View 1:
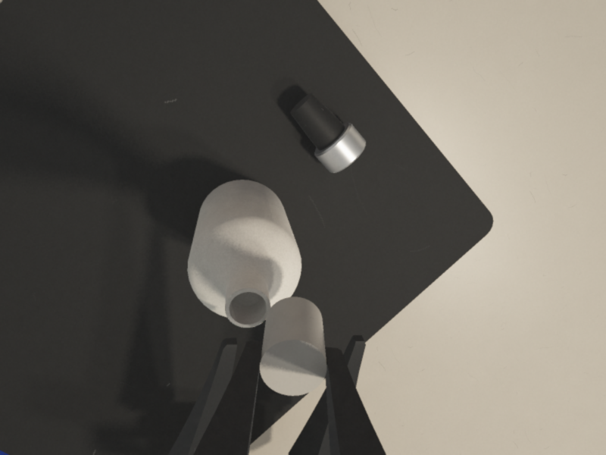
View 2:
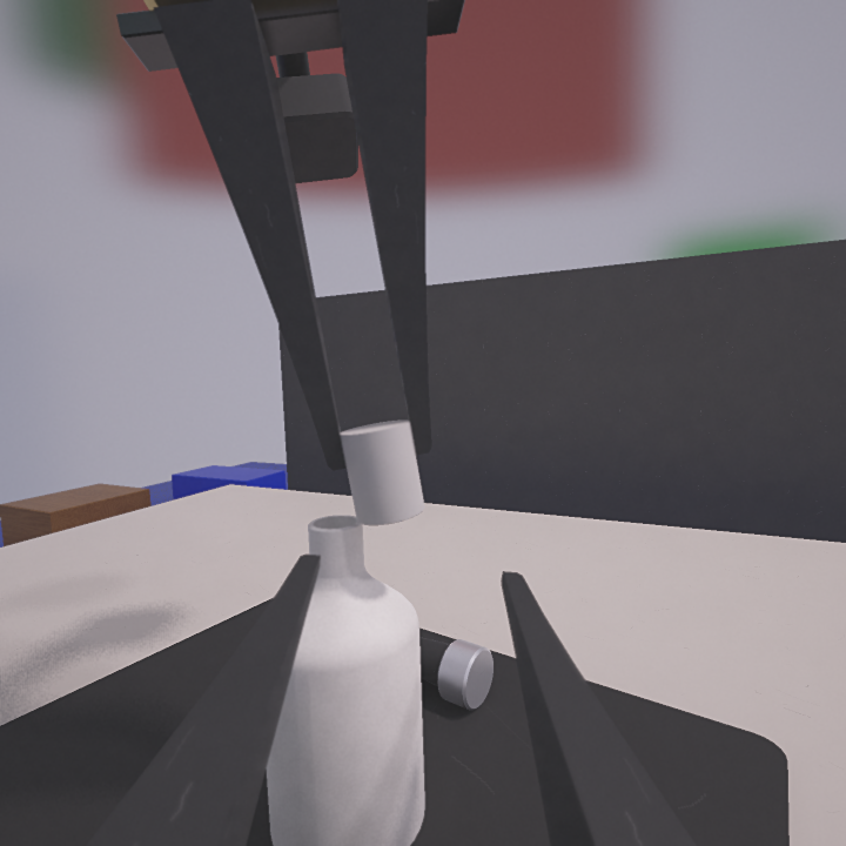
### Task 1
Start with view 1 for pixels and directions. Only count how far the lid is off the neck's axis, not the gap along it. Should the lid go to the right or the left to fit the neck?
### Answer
It should go to the left.
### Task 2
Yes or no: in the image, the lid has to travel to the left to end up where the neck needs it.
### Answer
Yes
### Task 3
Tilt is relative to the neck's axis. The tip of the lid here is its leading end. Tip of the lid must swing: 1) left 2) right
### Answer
1
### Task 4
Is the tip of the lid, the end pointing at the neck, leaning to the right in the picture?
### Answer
Yes
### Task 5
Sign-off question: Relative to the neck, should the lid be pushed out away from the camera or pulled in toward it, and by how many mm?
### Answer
In toward the camera, 7.3 mm
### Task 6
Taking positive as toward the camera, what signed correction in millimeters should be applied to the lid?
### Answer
+7.3 mm
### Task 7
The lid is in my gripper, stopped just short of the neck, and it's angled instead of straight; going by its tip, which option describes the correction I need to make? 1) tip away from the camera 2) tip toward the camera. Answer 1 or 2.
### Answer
2
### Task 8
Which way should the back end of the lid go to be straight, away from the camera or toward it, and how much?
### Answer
Away from the camera, 2 degrees.
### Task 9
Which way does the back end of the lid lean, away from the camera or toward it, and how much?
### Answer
Toward the camera, 2 degrees.
